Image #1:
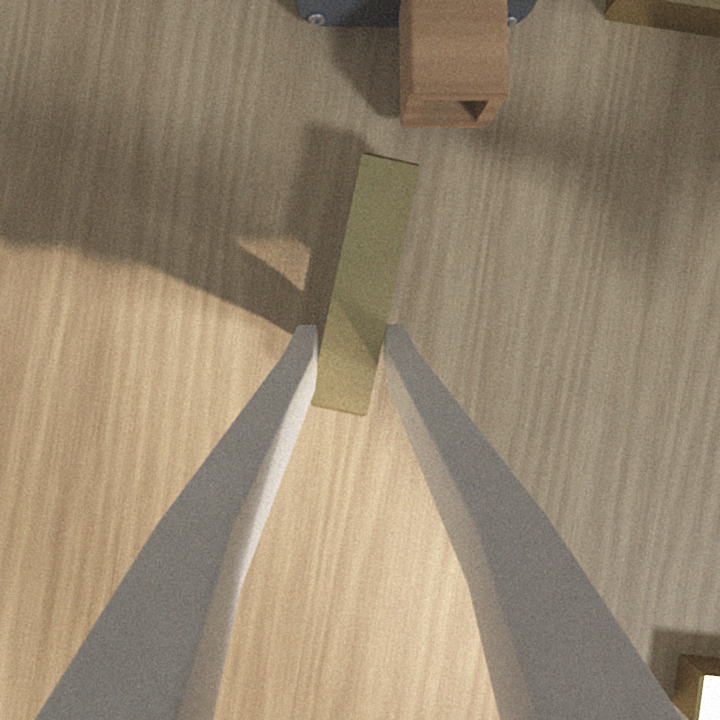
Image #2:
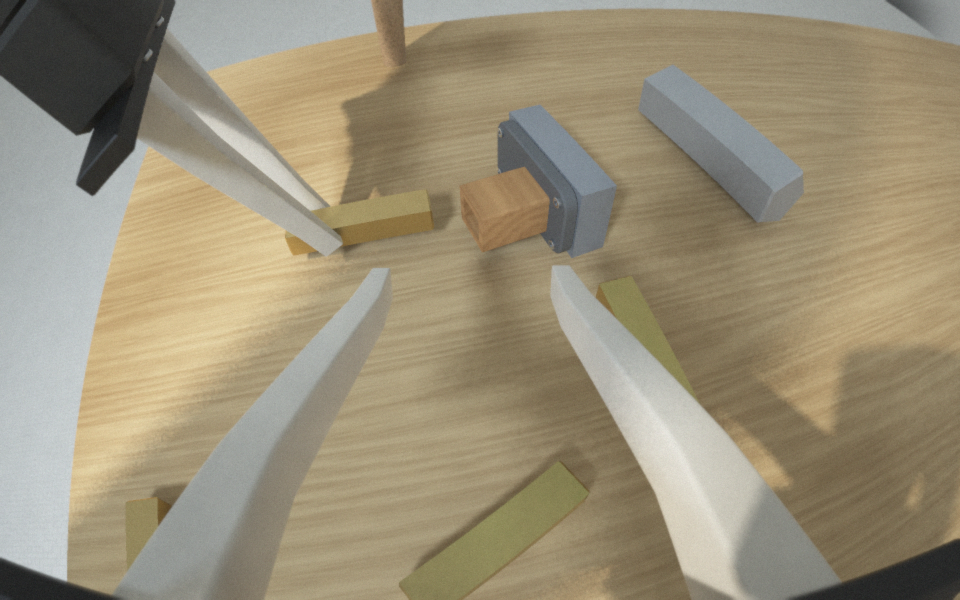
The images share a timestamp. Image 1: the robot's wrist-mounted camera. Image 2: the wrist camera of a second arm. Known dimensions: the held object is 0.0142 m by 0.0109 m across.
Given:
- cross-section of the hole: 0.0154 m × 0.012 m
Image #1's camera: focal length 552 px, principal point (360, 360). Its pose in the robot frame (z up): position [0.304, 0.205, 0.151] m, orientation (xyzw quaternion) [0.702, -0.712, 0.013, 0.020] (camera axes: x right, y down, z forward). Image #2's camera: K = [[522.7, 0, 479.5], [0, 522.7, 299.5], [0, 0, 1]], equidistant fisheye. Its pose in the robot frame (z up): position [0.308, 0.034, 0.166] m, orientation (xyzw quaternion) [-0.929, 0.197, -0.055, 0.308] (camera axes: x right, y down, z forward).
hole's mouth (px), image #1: (451, 111)
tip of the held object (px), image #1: (390, 164)
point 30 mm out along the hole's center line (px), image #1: (452, 234)
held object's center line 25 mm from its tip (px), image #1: (369, 263)
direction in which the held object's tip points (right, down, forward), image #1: [0.21, -0.98, -0.02]
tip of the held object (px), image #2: (431, 209)
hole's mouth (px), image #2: (471, 218)
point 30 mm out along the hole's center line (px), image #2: (401, 241)
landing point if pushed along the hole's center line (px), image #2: (457, 200)
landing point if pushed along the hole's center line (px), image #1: (389, 115)
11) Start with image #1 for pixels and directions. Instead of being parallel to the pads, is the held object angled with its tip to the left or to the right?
right
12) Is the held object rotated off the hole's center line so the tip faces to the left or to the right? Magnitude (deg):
13° right
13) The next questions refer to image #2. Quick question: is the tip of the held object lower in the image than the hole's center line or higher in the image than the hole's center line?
higher
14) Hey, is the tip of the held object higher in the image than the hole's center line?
yes
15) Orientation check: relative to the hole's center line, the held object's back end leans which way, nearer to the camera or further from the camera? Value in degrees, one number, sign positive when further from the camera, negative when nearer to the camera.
10
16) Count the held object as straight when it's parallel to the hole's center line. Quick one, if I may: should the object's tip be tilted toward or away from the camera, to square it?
Away
